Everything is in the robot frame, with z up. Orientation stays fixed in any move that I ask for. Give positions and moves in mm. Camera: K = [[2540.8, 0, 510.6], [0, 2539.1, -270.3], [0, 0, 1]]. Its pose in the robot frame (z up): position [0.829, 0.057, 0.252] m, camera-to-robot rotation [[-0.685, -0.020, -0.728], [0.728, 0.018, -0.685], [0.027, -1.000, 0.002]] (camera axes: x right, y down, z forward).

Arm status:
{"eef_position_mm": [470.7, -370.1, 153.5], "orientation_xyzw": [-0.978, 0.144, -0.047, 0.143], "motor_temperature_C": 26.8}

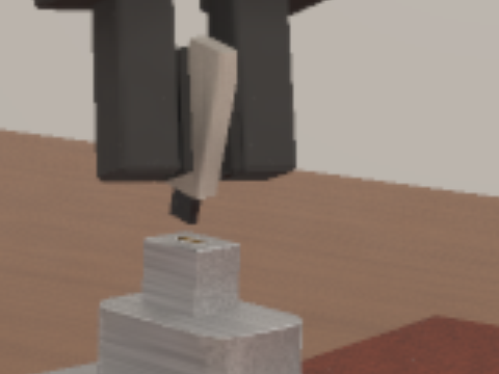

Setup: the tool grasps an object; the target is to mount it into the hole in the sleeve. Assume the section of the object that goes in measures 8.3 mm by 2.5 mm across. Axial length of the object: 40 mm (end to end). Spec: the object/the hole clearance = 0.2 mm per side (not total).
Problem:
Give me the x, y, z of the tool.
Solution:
[470.7, -370.1, 153.5]
